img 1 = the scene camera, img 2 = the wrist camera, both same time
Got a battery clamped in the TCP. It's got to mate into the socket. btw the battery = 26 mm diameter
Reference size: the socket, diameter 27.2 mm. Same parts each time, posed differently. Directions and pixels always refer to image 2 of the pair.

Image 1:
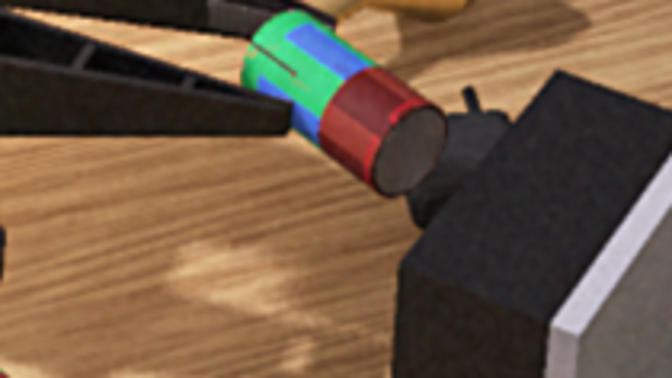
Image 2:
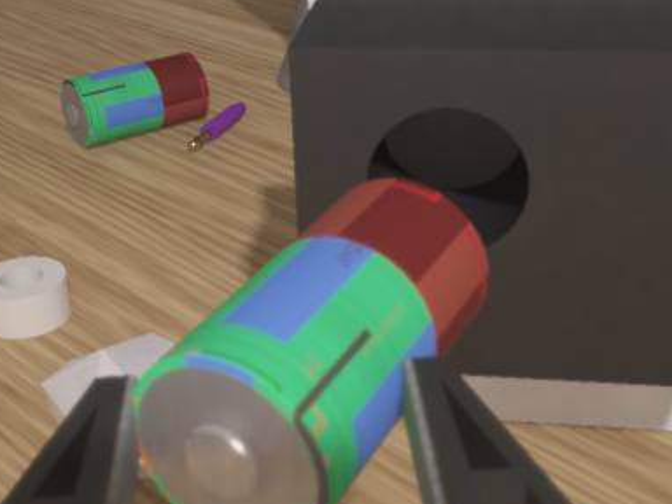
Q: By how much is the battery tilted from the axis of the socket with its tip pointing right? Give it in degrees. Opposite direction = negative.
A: 19
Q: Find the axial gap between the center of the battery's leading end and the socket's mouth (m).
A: 0.028 m

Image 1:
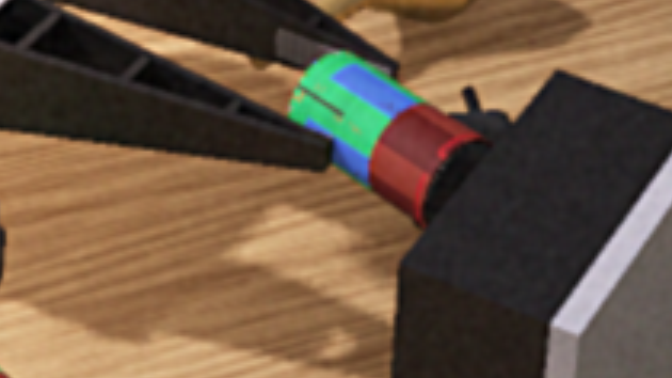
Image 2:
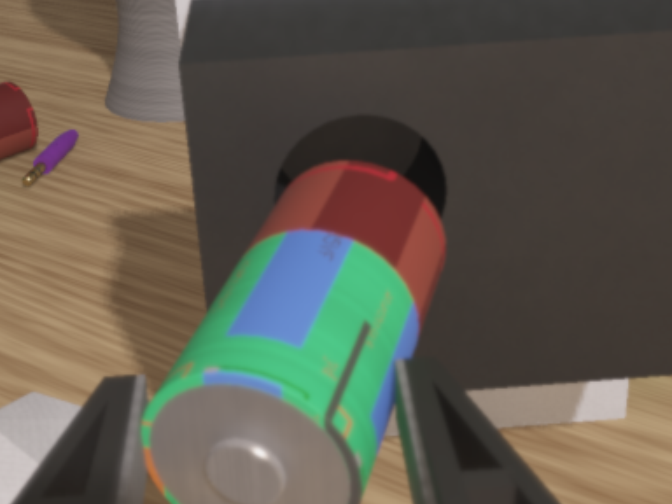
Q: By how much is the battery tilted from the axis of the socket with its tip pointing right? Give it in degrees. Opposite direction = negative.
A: 20
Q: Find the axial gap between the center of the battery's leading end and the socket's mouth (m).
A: 0.011 m

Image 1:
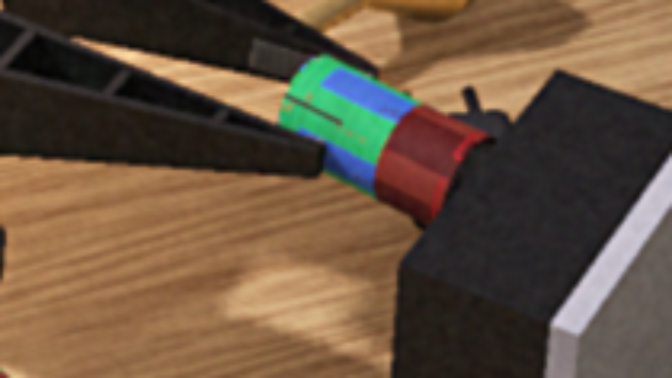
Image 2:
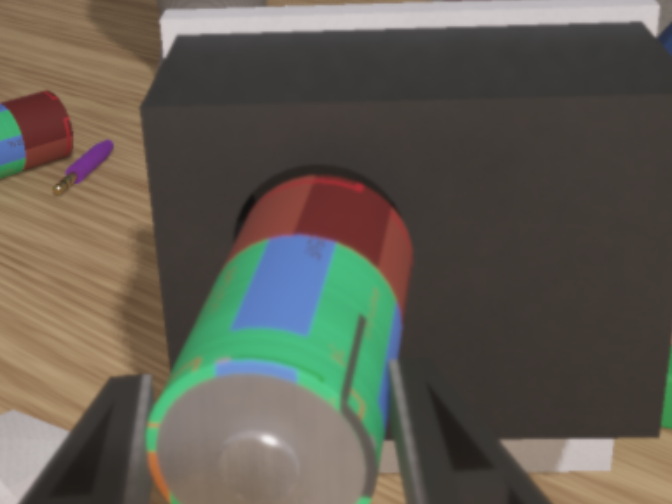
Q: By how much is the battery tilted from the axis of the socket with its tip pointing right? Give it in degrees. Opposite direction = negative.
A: 7
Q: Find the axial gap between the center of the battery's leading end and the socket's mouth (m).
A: 0.008 m

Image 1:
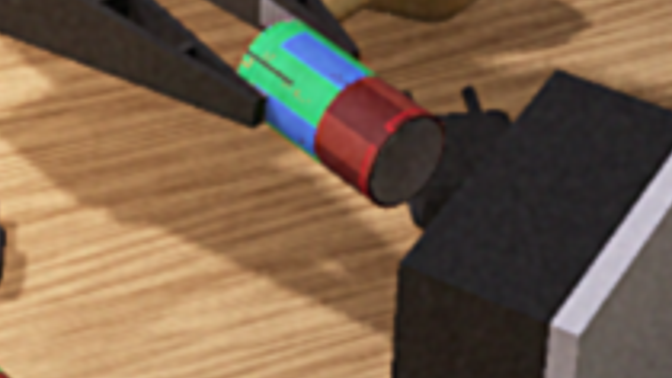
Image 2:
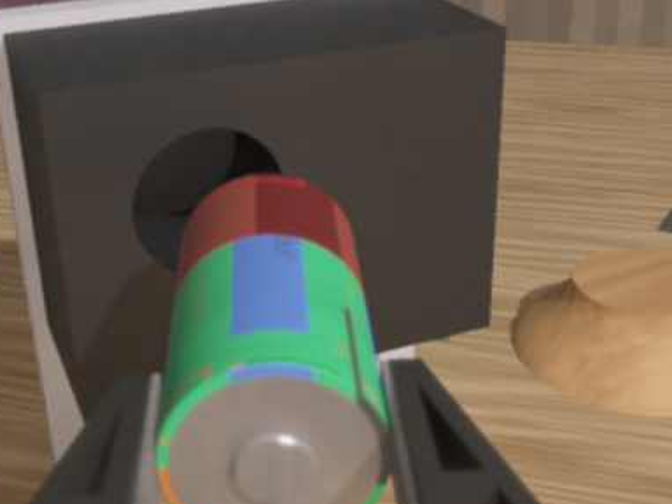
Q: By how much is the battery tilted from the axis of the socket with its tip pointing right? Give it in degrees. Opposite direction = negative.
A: 19
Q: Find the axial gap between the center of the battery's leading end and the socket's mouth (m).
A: 0.025 m
